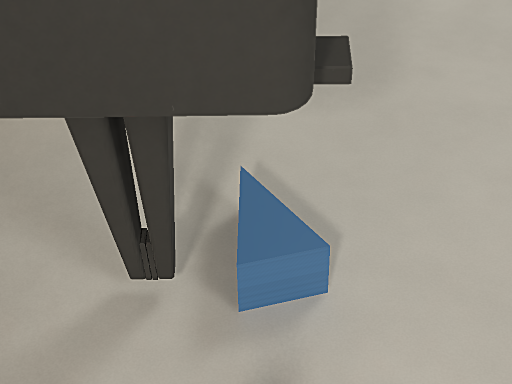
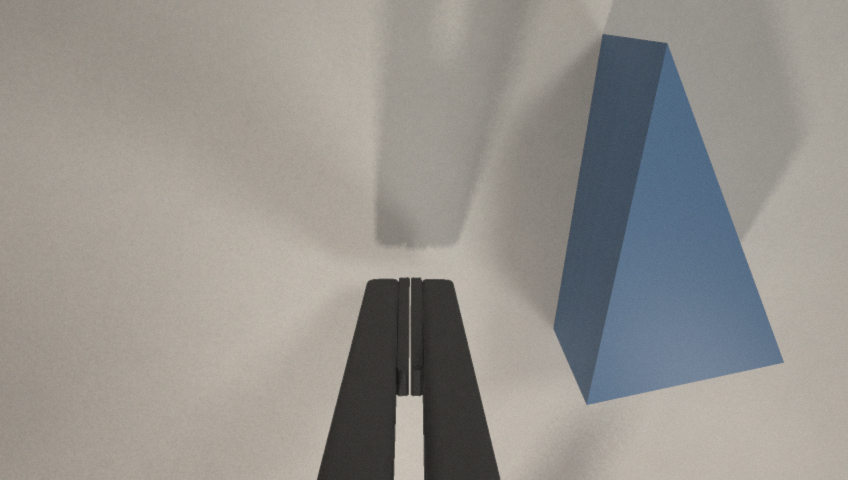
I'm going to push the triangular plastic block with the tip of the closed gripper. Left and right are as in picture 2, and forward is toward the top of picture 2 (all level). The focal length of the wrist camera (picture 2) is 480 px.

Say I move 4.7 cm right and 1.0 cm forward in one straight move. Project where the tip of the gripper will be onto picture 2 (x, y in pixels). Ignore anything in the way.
[682, 236]

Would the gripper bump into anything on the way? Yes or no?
Yes
